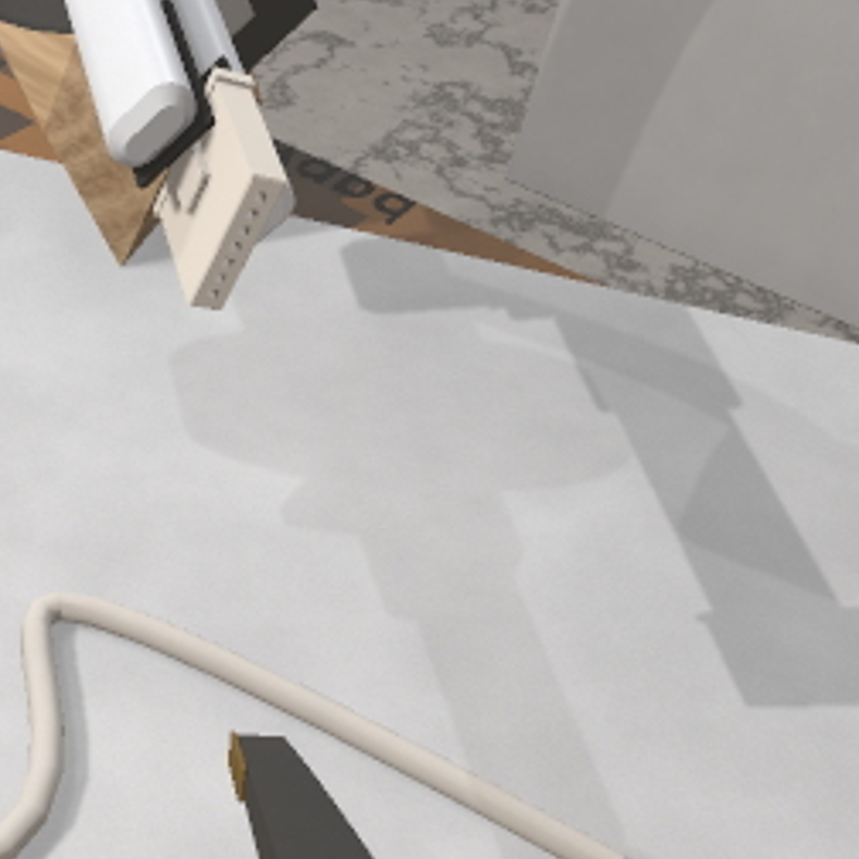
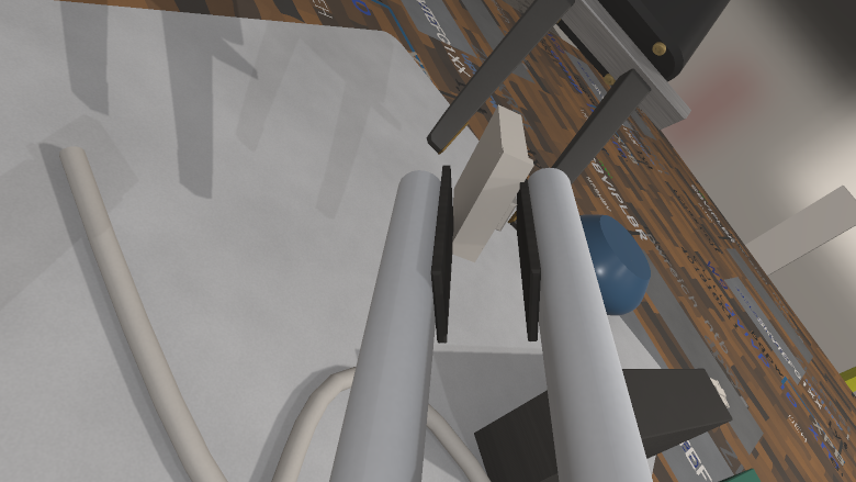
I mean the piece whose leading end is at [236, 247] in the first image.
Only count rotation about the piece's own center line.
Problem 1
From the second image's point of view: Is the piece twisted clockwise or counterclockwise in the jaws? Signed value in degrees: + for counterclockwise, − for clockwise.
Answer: -27
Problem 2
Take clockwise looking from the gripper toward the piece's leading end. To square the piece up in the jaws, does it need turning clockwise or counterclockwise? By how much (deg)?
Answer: 27° counterclockwise
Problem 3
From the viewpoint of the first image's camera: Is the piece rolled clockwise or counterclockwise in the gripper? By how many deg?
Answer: 27° counterclockwise
